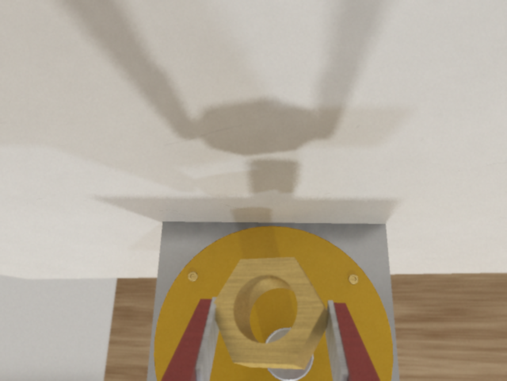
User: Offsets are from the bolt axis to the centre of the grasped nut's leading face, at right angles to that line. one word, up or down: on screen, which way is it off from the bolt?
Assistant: up
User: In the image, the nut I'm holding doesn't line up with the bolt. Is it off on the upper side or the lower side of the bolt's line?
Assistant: upper
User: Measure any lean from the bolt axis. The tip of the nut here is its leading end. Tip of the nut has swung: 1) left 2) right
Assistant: 2
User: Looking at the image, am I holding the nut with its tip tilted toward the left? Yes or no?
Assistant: No
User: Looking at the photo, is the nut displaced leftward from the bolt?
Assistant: Yes
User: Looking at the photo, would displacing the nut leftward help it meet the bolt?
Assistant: No
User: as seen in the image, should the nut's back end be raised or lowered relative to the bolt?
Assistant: it should be lowered.
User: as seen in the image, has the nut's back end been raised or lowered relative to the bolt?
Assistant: it's been raised.
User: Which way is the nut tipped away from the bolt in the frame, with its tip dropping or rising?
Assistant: dropping
